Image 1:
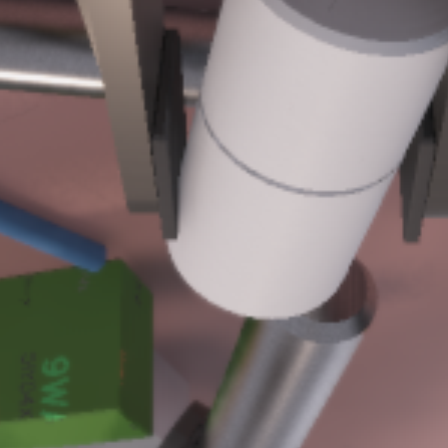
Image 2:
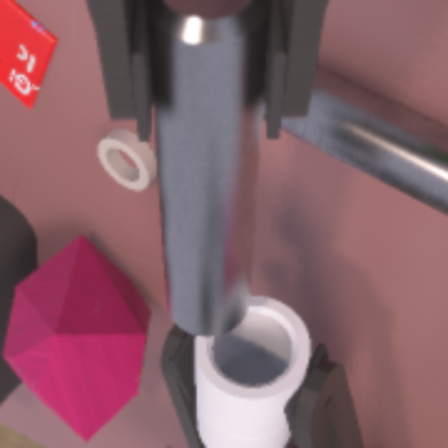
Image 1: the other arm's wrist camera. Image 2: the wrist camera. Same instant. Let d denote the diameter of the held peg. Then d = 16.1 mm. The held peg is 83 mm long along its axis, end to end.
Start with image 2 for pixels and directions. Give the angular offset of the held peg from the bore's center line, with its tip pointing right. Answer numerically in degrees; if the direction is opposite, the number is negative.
0

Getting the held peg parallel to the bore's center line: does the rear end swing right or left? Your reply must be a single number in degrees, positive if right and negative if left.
0

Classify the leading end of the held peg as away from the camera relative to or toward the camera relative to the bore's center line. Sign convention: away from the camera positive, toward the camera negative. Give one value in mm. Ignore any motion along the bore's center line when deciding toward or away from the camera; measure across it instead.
+4.8

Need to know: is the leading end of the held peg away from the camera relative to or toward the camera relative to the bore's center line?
Away

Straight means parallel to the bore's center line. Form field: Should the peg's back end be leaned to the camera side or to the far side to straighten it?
The back end should be leaned 2° to the camera side.

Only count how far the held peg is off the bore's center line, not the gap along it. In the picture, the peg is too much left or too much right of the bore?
Too much left
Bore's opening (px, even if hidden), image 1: [258, 239]
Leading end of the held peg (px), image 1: [323, 283]
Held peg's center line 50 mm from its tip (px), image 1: [252, 434]
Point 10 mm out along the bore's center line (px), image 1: [242, 282]
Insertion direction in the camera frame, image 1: [0.22, -0.64, -0.74]
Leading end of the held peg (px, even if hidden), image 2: [208, 305]
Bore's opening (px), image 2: [252, 346]
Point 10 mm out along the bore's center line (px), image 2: [254, 324]
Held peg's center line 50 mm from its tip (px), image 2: [207, 147]
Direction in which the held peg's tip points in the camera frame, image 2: [0.00, 0.69, 0.72]
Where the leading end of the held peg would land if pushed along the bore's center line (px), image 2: [208, 322]
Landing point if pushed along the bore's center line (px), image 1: [339, 248]

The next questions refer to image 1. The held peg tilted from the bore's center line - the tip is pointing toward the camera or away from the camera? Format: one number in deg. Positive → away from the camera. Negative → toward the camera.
-2

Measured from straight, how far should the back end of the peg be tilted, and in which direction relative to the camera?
2°, toward the camera
